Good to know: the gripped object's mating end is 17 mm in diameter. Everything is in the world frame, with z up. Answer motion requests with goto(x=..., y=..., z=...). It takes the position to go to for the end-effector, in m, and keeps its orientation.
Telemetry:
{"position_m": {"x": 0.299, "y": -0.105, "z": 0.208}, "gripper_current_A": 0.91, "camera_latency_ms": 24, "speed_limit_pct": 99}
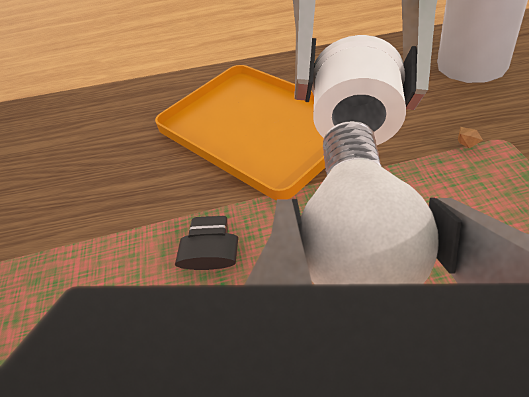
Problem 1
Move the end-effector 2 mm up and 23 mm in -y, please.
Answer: goto(x=0.299, y=-0.128, z=0.210)
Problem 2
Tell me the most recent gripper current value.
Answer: 0.91 A
